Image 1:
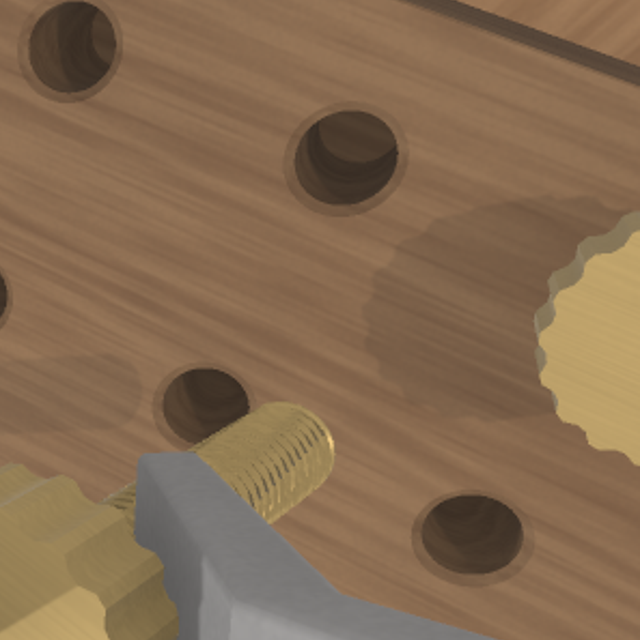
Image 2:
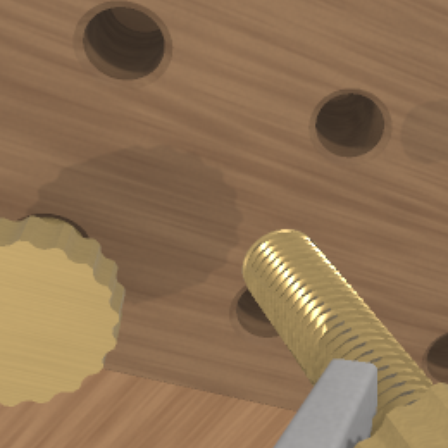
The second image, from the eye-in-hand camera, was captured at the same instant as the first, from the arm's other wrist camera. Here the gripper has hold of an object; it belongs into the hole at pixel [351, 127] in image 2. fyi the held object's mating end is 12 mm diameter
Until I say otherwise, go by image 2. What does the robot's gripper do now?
Swing the object's rear end 14.9° to the left and 5.4° toward the viewer, pivoting on its tip. Shift the object 16.1 mm to the right and 6.6 mm toward the viewer. Then push it straight in.
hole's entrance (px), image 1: (203, 410)
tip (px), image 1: (286, 448)
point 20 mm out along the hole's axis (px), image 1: (179, 457)
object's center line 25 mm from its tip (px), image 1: (192, 511)
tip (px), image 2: (279, 262)
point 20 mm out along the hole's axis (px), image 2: (364, 164)
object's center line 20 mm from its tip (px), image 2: (327, 326)
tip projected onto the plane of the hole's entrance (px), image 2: (271, 177)
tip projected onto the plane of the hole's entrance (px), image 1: (314, 359)
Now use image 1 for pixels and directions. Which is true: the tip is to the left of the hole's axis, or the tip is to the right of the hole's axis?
right
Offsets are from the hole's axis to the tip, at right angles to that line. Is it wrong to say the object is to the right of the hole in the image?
No
